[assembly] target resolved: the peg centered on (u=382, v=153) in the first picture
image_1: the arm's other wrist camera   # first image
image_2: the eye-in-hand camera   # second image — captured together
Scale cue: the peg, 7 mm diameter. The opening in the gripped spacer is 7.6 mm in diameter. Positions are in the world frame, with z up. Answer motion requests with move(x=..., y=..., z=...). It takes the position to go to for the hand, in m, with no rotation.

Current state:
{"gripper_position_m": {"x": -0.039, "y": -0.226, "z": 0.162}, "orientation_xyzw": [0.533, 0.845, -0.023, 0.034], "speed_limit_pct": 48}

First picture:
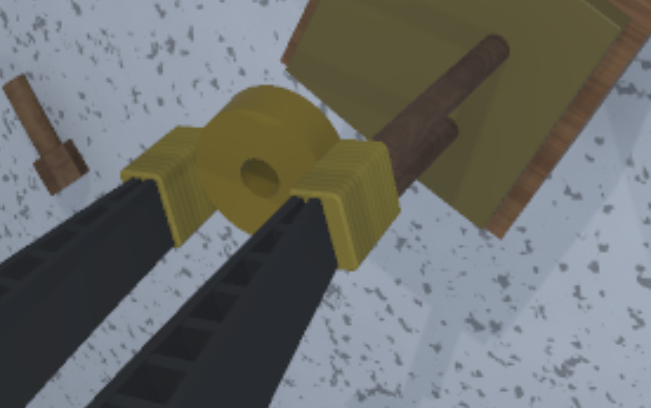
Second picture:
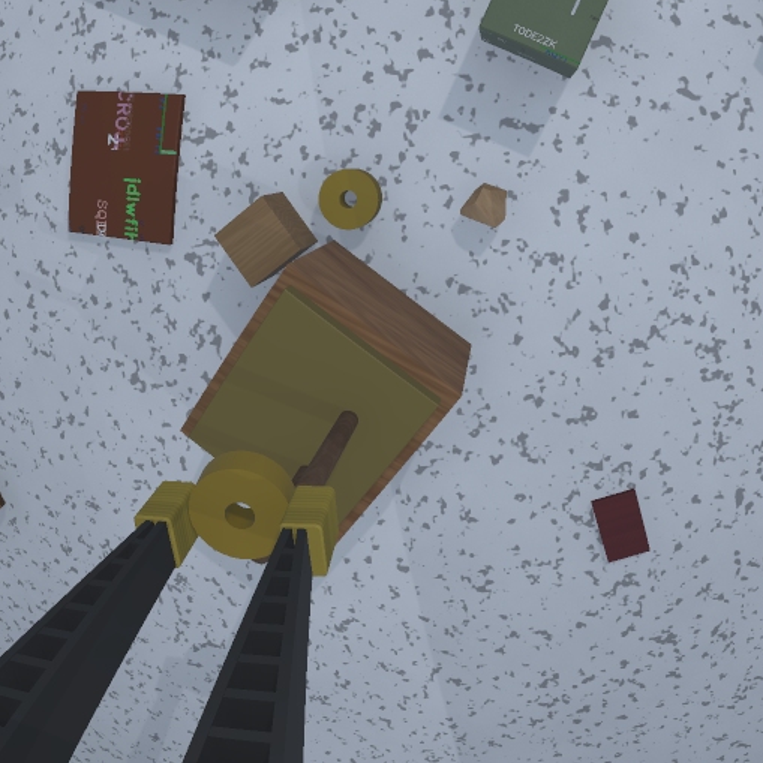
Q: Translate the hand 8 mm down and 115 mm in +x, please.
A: move(x=0.076, y=-0.226, z=0.154)
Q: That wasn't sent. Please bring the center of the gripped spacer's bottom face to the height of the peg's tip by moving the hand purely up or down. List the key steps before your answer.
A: Now at {"x": -0.039, "y": -0.226, "z": 0.162}
Move by {"x": 0.000, "y": 0.000, "z": -0.018}
x: -0.039 + 0.000 = -0.039
y: -0.226 + 0.000 = -0.226
z: 0.162 - 0.018 = 0.144
Answer: move(x=-0.039, y=-0.226, z=0.144)
